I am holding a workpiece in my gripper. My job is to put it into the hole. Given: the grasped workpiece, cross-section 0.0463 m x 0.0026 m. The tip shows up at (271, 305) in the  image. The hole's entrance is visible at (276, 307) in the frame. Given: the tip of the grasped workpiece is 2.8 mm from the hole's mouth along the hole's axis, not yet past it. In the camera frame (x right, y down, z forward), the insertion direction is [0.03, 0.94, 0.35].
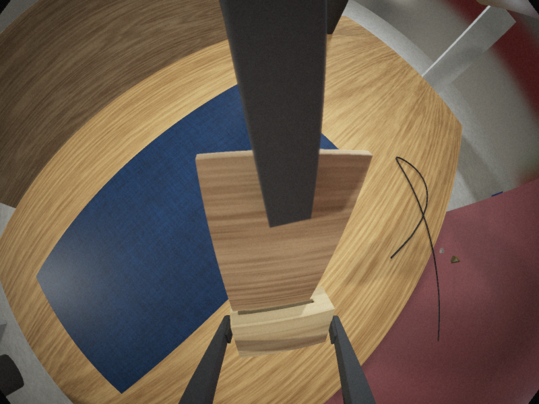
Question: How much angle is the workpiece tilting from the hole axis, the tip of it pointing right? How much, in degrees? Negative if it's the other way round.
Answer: -4
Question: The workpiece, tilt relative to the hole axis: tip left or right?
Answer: Left
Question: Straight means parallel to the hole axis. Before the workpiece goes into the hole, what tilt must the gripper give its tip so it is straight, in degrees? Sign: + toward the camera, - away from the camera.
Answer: +20°
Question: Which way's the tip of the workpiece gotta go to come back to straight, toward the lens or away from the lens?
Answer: Toward
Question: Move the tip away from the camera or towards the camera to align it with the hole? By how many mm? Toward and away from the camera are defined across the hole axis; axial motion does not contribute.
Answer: Away, 1 mm
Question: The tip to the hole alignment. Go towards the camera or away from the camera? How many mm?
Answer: Away, 1 mm
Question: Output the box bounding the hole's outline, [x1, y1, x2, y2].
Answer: [237, 297, 314, 314]
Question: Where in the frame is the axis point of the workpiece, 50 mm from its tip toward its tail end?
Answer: (278, 261)
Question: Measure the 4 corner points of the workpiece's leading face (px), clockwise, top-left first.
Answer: (232, 307), (307, 297), (308, 300), (232, 311)
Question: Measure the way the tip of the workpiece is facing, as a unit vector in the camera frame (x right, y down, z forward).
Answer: [-0.05, 0.76, 0.65]
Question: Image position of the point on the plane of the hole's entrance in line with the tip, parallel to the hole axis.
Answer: (271, 308)
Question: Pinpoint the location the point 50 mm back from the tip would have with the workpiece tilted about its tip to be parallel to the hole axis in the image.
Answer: (268, 233)
